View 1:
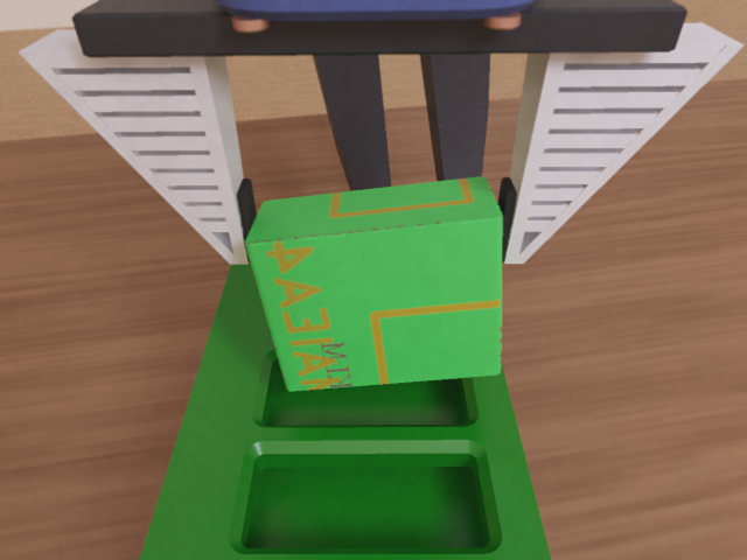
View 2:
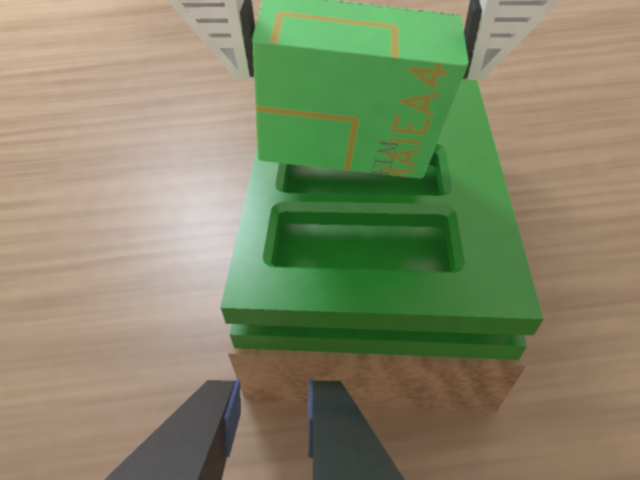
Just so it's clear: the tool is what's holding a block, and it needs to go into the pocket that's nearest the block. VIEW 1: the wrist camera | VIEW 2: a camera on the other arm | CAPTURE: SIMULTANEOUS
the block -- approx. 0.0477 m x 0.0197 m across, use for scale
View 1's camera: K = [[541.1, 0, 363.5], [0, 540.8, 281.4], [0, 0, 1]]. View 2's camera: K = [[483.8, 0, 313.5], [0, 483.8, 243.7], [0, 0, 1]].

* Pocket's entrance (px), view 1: (365, 384)
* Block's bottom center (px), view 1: (391, 354)
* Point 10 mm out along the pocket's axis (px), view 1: (364, 356)
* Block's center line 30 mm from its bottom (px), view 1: (375, 242)
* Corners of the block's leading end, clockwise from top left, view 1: (296, 336), (487, 319), (502, 375), (285, 392)
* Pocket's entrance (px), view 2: (362, 167)
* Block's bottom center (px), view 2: (342, 144)
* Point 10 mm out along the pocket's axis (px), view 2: (363, 140)
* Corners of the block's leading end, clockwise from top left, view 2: (266, 112), (421, 130), (424, 179), (256, 160)
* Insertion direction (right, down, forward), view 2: [0.04, 0.65, 0.76]
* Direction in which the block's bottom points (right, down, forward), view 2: [-0.07, 0.54, 0.84]
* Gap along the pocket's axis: 9.4 mm
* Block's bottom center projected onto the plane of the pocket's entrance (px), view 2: (342, 169)
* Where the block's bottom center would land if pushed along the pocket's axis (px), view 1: (390, 380)

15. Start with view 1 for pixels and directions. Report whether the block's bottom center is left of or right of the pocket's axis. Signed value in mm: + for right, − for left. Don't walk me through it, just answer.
6.2

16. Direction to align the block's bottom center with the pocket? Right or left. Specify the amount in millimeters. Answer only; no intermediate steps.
Left, 6.2 mm

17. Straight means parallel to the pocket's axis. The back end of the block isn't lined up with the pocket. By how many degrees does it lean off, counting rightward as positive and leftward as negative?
-7°

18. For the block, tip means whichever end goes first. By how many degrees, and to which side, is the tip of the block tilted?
7° to the right

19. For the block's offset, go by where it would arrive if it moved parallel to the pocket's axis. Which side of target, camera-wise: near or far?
Far.

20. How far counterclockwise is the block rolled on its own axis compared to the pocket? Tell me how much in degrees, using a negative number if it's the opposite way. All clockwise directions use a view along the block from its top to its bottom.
-1

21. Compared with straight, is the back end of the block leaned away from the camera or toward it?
Away from the camera

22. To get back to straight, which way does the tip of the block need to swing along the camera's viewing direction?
Away from the camera

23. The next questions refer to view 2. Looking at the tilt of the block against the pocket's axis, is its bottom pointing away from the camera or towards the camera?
Away

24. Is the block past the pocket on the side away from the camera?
No

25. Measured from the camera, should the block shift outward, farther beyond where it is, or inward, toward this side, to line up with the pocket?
Outward
